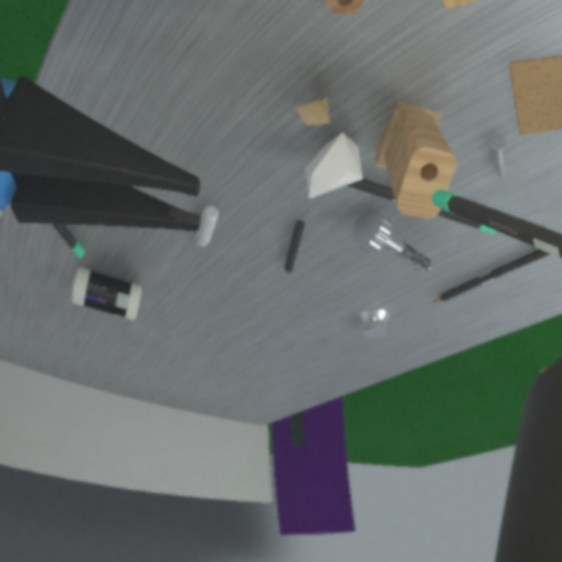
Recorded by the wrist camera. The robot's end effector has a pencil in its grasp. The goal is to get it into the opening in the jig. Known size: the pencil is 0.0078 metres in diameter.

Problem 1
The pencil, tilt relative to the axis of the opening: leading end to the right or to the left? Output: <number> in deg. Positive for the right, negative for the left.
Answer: -20
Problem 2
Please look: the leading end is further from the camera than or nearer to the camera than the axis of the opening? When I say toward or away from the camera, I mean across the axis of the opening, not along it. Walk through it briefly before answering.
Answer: Leading end at (438, 197), opening at (429, 172)
Gap along the axis ≈ 19.3 mm
Pushed straight in, it lands at (430, 179)
Its miss has a component of 7.1 px further from the camera
Scale that way ≈ 1.94 px/mm
Offset = 7.1 / 1.94 = 3.7 mm
=> Further
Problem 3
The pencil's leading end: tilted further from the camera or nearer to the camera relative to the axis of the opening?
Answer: Further
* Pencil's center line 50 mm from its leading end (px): (502, 222)
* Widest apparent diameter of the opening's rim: 18 px
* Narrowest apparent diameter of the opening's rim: 16 px
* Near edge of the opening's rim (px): (425, 164)
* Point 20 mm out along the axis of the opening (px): (437, 190)
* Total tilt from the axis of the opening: 21 degrees
